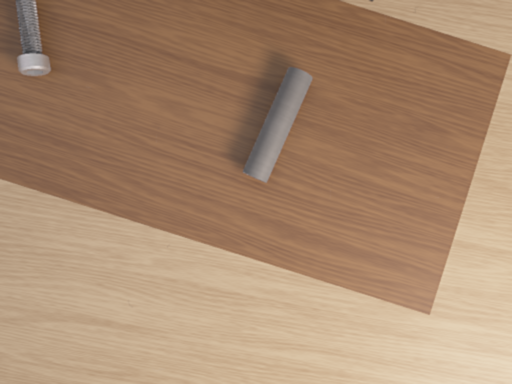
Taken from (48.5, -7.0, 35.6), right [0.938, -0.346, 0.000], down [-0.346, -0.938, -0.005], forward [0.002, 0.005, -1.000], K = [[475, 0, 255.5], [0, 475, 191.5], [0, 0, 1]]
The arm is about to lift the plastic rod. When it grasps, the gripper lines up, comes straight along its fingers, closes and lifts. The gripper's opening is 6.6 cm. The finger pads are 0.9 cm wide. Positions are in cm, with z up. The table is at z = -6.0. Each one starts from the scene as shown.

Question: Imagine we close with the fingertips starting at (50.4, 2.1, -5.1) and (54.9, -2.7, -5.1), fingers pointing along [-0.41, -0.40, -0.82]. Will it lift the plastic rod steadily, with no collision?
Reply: Yes.

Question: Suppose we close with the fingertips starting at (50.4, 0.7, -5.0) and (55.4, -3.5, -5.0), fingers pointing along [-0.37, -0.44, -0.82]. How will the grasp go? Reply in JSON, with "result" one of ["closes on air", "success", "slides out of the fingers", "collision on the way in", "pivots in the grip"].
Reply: {"result": "success"}

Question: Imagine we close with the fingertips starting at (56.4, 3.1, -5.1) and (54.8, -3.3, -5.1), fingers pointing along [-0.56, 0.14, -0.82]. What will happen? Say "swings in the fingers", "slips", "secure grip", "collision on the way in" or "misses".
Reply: slips

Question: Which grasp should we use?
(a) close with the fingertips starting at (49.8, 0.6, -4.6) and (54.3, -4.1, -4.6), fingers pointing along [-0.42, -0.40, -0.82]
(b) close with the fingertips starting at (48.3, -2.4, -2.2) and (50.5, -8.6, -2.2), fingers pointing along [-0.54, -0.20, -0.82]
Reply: (a)

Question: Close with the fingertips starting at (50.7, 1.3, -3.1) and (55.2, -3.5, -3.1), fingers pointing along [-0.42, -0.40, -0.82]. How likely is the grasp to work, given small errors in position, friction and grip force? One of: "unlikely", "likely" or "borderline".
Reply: unlikely

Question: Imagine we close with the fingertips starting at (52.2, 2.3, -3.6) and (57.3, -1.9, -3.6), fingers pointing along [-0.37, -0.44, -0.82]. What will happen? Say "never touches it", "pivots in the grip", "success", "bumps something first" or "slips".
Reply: slips

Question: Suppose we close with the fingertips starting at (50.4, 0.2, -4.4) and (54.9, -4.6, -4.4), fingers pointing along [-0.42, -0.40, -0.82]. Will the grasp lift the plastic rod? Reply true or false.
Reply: true

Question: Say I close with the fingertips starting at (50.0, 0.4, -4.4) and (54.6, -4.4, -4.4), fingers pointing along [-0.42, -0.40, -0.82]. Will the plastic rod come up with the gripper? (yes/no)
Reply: yes
